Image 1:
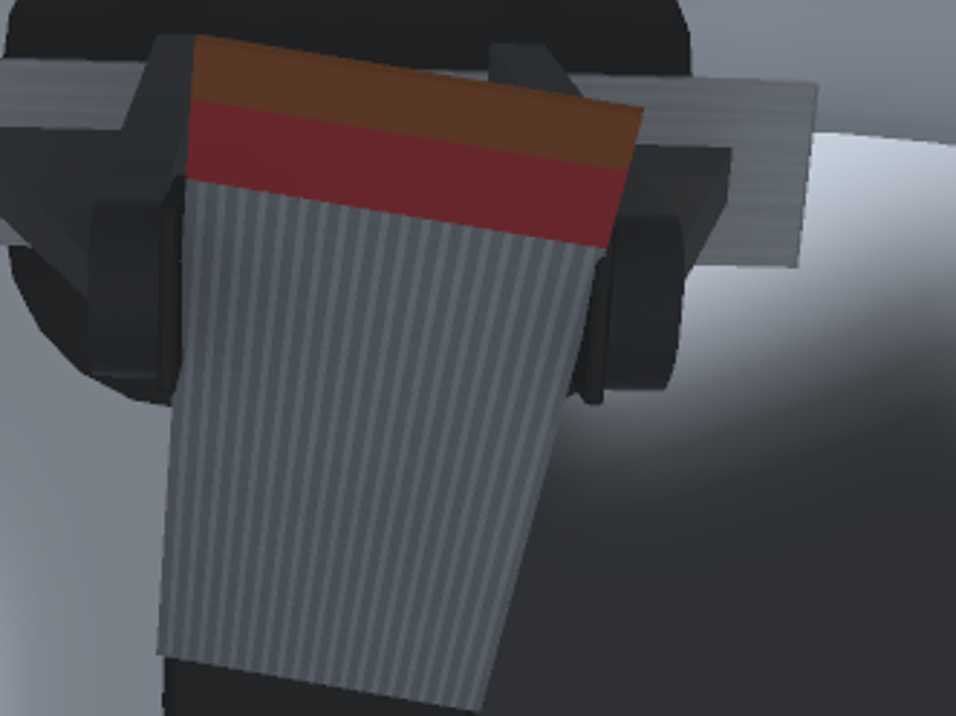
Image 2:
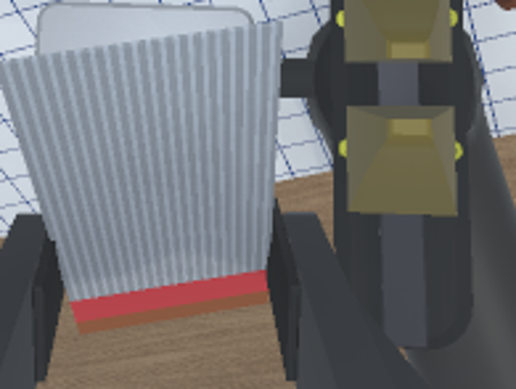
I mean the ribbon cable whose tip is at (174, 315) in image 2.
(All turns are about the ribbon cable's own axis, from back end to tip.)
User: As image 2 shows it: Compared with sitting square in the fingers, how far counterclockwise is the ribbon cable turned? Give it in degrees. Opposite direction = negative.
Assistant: 8

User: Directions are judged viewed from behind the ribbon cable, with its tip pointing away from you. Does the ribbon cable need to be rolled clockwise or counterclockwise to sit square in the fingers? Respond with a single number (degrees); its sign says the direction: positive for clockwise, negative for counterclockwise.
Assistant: 8
